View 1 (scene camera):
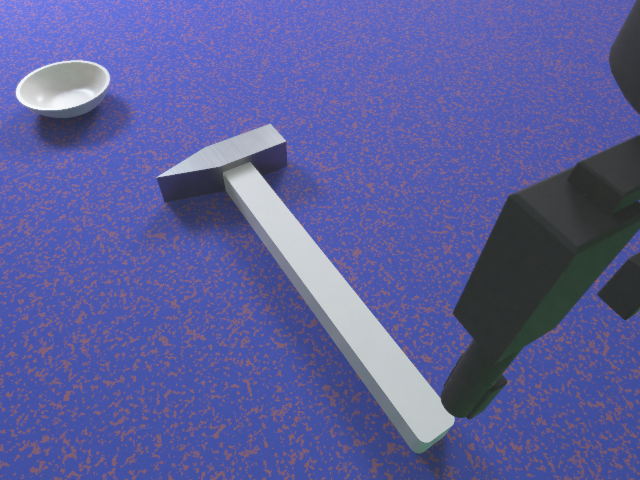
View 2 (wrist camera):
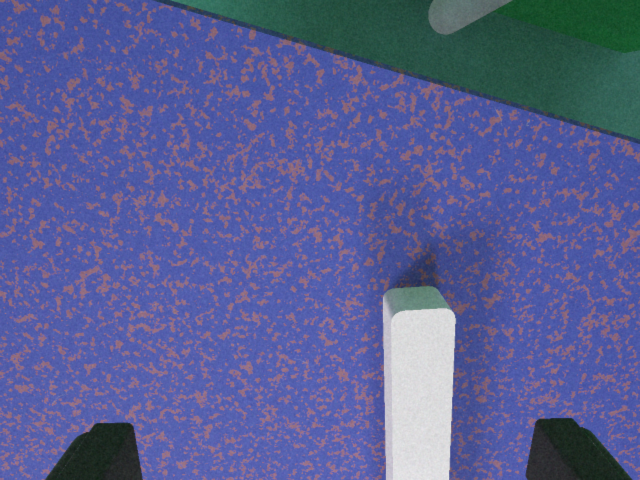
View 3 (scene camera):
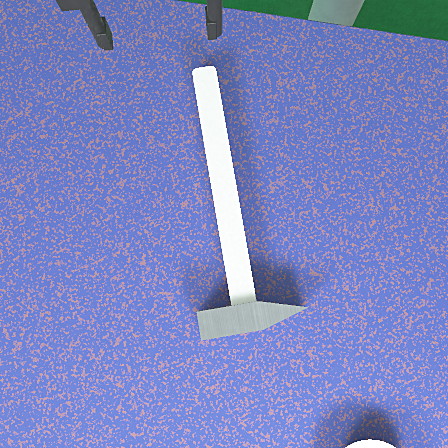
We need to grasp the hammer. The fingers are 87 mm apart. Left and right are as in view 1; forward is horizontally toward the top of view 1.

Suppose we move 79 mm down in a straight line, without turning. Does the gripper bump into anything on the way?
Yes.
